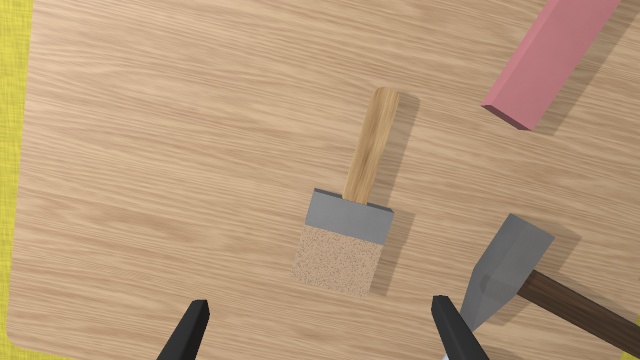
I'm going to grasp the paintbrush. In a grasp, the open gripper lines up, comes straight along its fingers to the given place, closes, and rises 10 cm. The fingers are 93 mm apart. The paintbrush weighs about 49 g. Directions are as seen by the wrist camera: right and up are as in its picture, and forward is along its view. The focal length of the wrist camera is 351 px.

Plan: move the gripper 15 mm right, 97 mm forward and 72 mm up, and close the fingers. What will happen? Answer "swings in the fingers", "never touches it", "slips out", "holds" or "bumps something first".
never touches it

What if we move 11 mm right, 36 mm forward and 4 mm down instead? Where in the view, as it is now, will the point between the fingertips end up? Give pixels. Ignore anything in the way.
(342, 288)

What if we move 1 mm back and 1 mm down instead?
(320, 308)

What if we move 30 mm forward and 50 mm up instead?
(320, 183)

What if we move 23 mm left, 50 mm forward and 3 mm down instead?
(278, 279)

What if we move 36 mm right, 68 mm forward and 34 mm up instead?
(378, 209)

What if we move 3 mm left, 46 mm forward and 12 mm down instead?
(315, 297)

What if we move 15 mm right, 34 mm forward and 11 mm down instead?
(349, 302)
